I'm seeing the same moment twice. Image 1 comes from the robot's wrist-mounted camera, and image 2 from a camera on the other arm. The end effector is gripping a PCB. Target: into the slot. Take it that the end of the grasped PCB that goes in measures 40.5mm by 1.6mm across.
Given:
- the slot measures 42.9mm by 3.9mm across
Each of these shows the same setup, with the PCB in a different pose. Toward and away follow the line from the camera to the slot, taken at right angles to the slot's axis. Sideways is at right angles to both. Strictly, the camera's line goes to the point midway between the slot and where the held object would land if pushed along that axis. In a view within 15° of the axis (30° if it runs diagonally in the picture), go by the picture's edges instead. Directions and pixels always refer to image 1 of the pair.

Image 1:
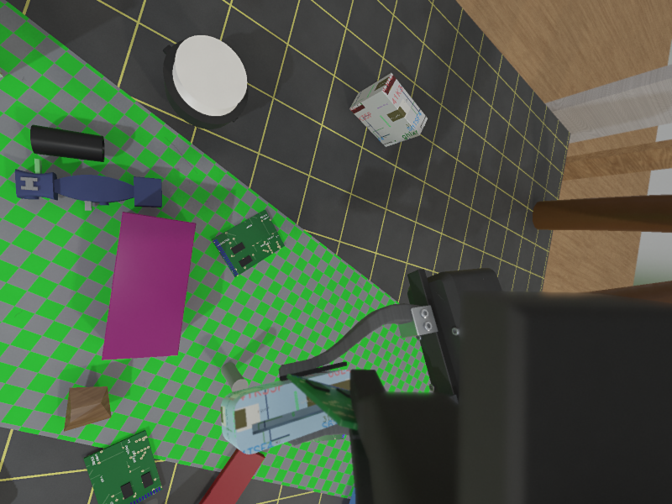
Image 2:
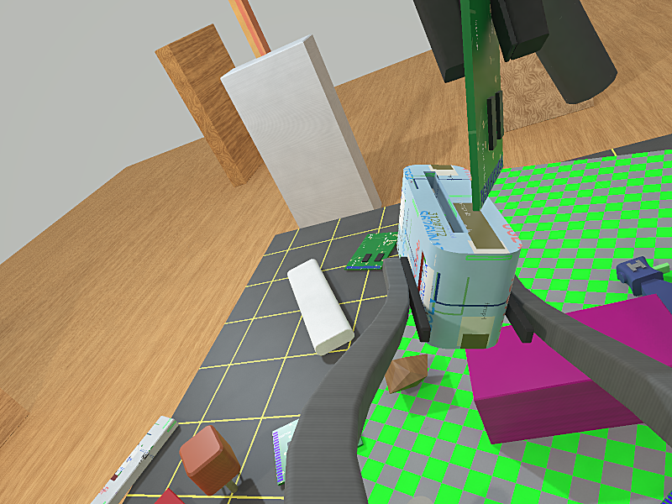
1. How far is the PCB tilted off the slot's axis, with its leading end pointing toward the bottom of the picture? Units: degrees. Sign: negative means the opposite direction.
-12

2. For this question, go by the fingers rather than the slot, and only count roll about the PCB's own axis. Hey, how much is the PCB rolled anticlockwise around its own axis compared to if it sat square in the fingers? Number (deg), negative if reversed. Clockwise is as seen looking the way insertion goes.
-21
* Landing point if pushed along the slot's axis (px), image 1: [321, 386]
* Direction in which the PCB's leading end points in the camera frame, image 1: [-0.36, 0.17, 0.92]

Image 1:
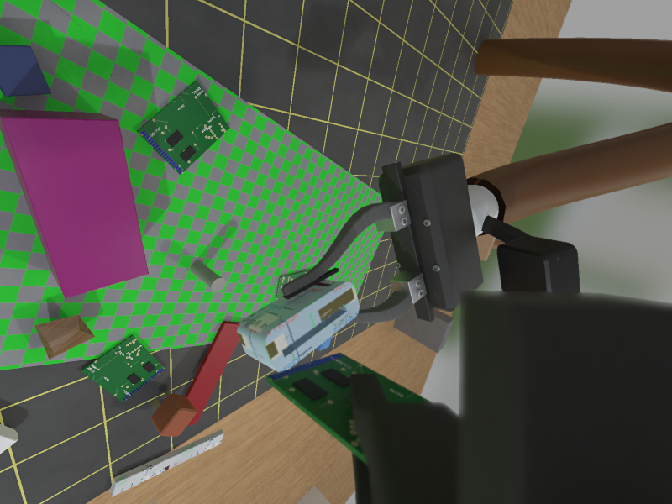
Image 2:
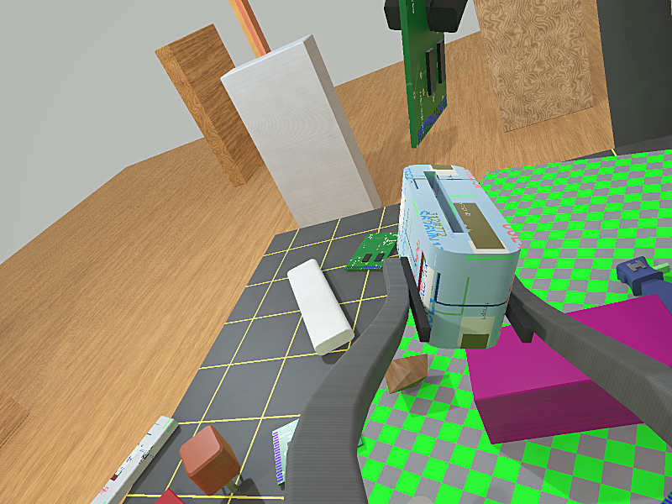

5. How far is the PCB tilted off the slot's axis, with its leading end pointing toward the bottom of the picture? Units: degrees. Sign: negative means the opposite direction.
-6

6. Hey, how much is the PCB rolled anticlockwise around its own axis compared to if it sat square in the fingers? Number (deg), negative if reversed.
0
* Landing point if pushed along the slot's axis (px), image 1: [286, 355]
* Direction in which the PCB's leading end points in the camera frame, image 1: [-0.71, -0.16, 0.69]

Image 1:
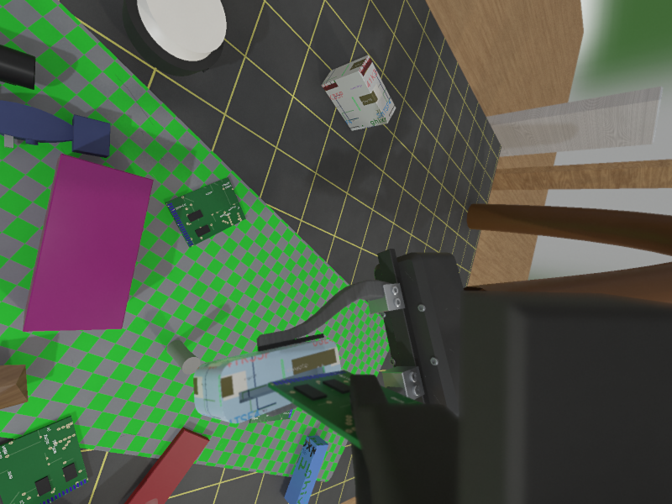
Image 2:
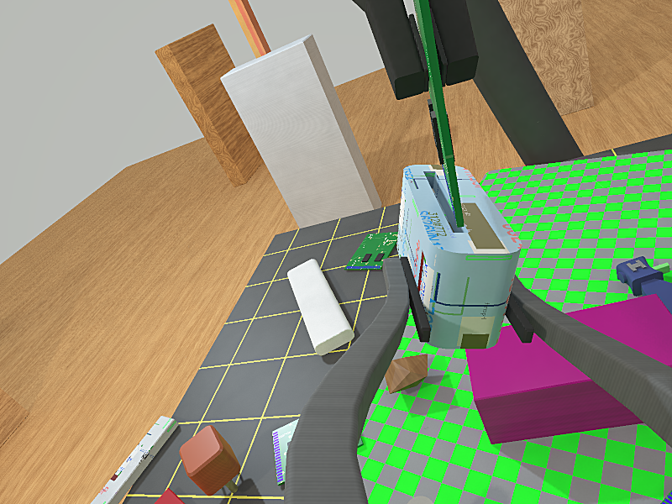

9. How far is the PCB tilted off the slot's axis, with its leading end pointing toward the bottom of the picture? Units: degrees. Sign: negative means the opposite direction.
-16

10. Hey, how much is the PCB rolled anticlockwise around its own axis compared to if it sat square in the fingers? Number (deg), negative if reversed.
-7
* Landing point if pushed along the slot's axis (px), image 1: [302, 377]
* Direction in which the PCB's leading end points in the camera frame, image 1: [-0.66, 0.00, 0.75]
